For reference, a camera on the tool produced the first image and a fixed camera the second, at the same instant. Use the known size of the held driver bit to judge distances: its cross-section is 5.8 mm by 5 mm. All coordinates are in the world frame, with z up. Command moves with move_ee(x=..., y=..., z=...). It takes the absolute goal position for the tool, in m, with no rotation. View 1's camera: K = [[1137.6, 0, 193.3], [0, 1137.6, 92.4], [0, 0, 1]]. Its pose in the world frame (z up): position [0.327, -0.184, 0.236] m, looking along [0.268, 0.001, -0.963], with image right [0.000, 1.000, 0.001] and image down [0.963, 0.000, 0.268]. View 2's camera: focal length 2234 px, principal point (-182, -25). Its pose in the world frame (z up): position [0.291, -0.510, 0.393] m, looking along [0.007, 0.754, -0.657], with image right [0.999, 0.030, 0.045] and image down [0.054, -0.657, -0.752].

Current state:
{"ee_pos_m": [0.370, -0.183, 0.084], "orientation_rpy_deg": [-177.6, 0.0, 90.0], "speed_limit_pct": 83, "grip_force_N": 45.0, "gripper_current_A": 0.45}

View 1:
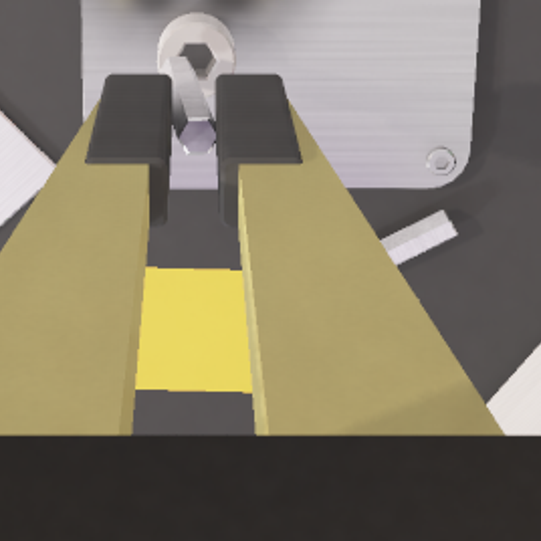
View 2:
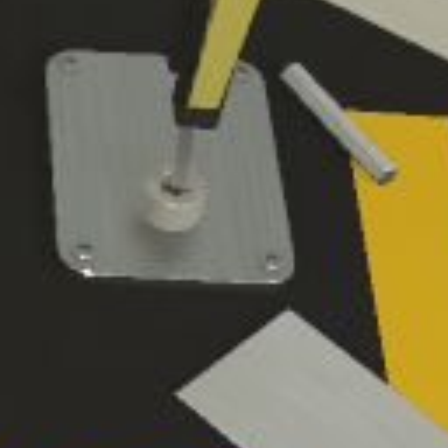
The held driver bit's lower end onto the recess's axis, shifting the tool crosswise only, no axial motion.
move_ee(x=0.369, y=-0.180, z=0.084)

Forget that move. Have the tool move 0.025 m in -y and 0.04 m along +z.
move_ee(x=0.370, y=-0.208, z=0.124)
